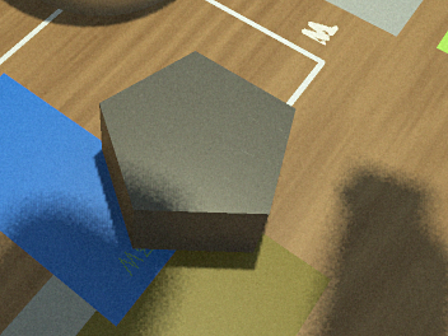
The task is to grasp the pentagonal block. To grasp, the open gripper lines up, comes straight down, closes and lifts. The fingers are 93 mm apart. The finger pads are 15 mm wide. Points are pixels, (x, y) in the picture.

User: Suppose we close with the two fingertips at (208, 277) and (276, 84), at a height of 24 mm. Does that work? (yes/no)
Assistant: yes
